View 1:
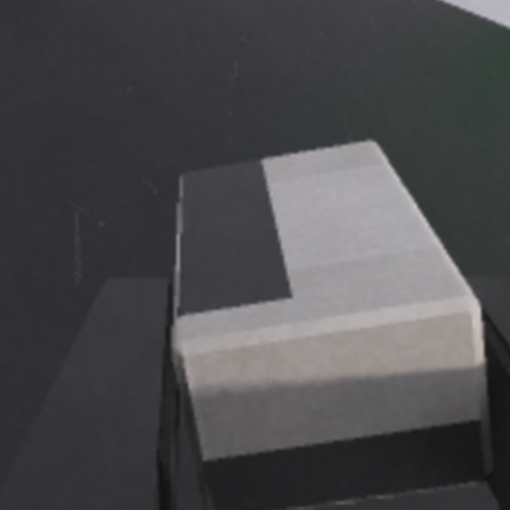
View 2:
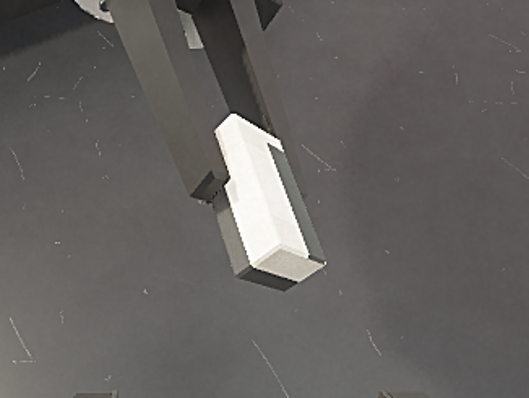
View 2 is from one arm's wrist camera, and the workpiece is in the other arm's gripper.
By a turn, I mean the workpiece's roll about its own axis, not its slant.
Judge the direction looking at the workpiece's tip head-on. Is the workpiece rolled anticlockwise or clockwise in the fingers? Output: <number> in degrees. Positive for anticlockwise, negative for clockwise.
-10
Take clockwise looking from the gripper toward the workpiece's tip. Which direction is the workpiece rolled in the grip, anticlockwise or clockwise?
Anticlockwise
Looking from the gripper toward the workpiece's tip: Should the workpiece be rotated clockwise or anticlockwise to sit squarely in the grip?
Clockwise
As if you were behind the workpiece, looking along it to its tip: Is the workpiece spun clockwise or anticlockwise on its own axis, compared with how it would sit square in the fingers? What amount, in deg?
Anticlockwise, 10 degrees
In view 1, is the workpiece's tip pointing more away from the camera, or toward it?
Away
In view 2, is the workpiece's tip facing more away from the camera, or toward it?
Toward
